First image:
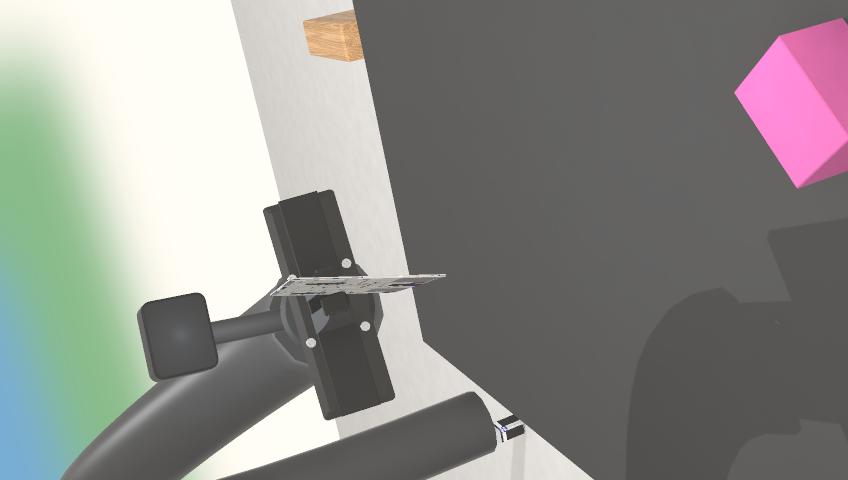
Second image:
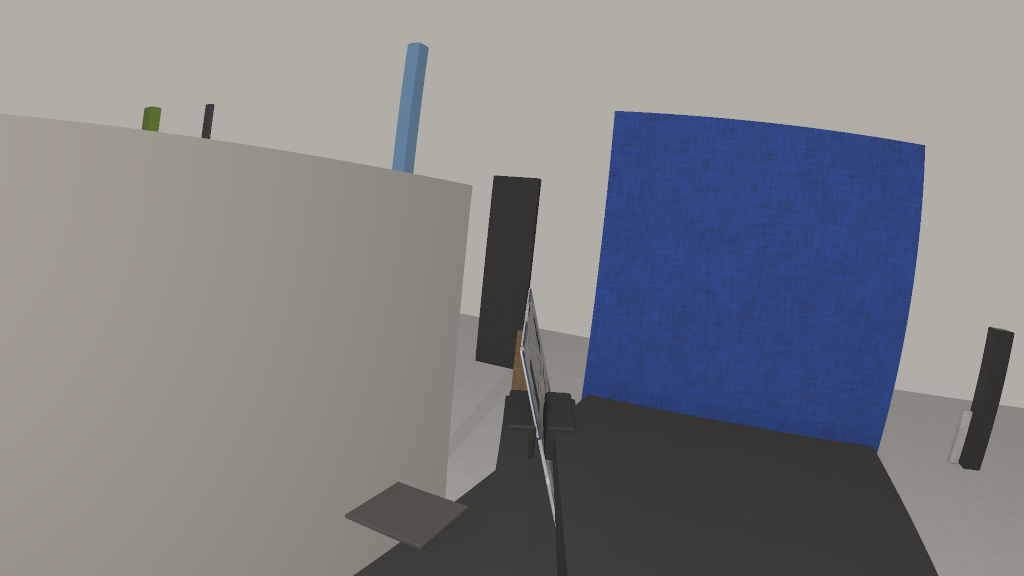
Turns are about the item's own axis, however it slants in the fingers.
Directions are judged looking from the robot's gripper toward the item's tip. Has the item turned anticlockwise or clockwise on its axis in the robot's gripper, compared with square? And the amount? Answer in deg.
15 degrees anticlockwise
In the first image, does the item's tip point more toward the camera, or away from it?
toward
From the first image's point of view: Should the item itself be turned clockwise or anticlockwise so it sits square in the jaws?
anticlockwise
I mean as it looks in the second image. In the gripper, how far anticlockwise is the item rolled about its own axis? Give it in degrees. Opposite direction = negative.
+15
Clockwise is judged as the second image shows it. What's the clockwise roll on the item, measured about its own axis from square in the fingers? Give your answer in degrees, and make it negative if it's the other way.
-15
